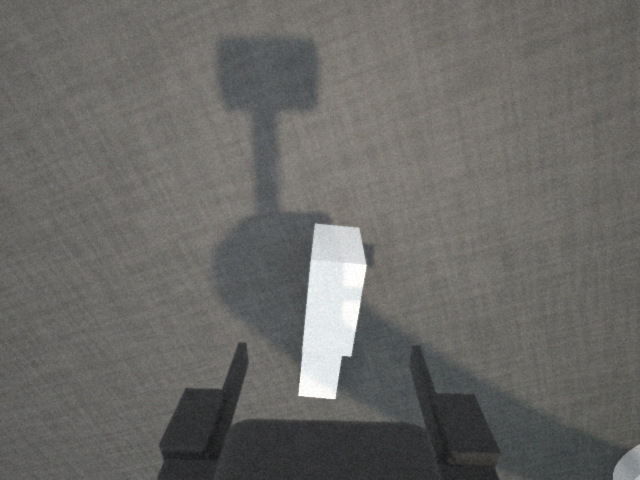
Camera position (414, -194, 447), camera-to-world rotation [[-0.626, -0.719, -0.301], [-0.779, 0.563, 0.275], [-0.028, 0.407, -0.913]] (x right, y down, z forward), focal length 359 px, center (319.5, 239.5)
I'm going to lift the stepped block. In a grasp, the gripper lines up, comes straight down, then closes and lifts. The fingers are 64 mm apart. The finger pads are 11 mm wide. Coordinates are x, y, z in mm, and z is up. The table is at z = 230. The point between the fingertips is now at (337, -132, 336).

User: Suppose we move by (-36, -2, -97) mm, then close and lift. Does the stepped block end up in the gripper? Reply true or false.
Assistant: false
